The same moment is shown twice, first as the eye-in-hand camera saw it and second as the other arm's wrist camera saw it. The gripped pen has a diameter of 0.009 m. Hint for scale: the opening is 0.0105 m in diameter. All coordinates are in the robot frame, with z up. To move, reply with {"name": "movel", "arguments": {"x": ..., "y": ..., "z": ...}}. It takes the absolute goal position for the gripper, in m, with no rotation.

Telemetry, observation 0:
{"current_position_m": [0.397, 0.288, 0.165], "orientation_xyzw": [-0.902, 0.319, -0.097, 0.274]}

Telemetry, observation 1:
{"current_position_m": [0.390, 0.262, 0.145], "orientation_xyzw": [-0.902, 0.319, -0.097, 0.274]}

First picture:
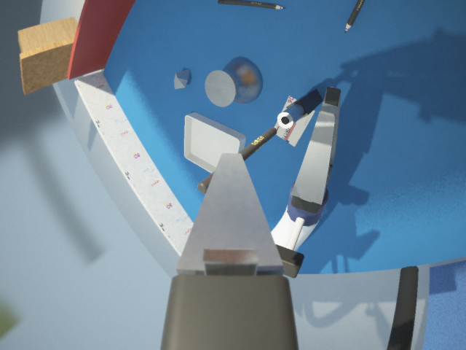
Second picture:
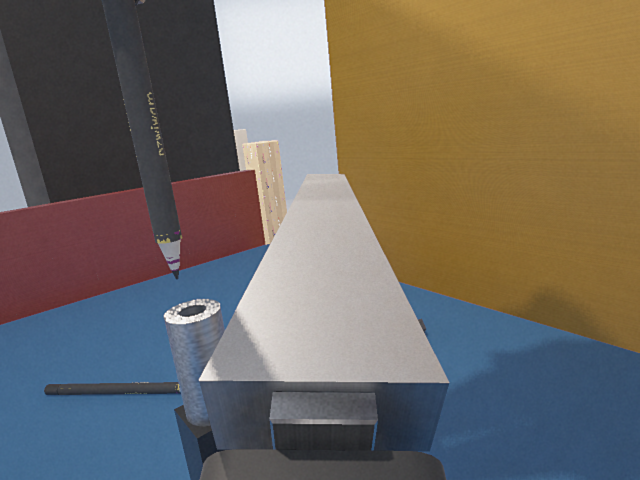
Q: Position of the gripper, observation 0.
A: [0.397, 0.288, 0.165]
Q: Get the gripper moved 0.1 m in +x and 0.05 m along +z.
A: {"name": "movel", "arguments": {"x": 0.490, "y": 0.262, "z": 0.195}}
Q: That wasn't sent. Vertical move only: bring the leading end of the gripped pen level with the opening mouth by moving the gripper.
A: {"name": "movel", "arguments": {"x": 0.390, "y": 0.262, "z": 0.130}}
